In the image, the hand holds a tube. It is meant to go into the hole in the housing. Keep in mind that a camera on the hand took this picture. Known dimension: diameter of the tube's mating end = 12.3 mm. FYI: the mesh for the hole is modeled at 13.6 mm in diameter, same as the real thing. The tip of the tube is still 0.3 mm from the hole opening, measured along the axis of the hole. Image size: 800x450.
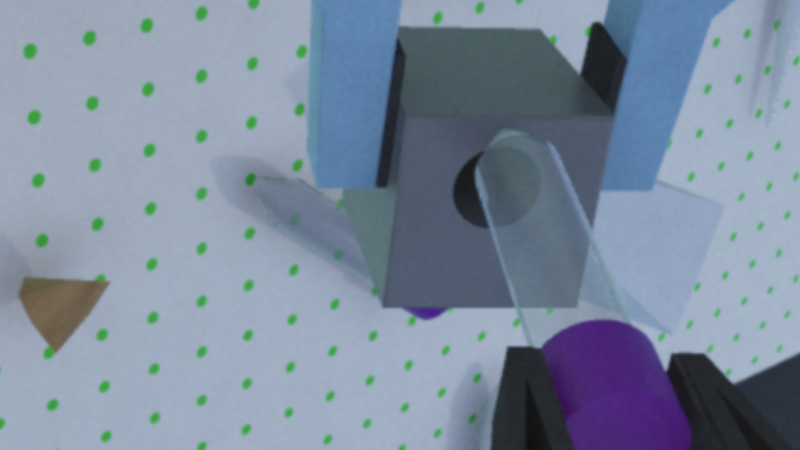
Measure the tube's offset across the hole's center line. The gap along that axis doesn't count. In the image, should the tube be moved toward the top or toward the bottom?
Bottom

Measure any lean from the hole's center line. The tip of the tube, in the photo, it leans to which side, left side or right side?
right

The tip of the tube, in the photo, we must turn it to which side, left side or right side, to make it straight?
left

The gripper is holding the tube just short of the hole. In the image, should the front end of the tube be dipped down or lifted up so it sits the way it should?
down

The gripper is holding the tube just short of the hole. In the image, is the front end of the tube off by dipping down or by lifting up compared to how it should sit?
up

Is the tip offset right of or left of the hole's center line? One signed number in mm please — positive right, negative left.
+0.2
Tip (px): (505, 138)
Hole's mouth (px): (496, 188)
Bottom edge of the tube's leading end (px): (503, 147)
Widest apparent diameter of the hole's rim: 91 px
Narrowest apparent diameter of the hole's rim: 77 px
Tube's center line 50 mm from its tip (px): (574, 321)
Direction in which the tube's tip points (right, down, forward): [0.02, -0.58, 0.82]
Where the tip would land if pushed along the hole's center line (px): (504, 137)
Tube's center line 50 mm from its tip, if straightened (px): (609, 295)
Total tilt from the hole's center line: 6.0°
